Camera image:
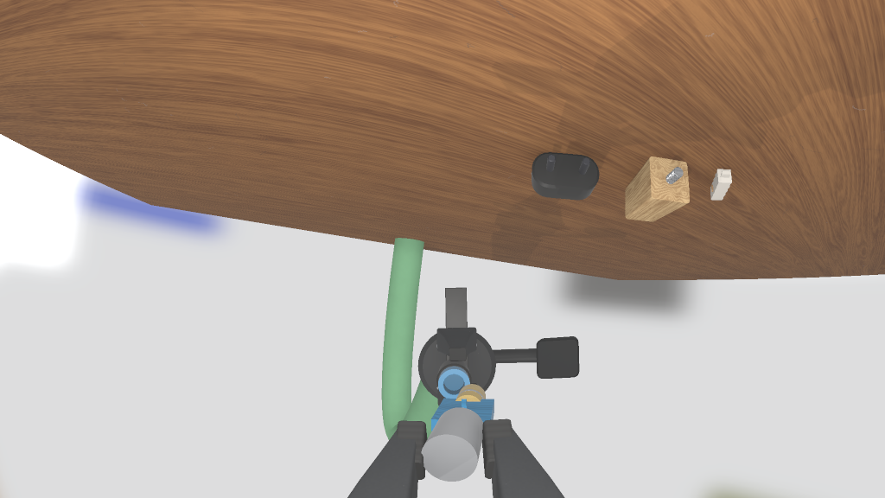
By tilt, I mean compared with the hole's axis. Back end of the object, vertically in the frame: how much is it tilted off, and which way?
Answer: 7°, down

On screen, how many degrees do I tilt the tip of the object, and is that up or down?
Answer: 7°, down

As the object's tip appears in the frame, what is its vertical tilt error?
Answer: Tip tilted up

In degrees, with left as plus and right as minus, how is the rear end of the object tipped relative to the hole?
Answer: +10°

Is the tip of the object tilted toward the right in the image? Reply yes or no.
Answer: yes

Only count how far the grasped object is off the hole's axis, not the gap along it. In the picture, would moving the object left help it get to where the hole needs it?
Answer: Yes

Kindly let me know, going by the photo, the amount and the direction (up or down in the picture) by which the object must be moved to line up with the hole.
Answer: Down, 2.7 mm

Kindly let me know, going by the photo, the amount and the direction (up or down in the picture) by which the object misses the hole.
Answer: Up, 2.7 mm

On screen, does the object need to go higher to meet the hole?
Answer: No
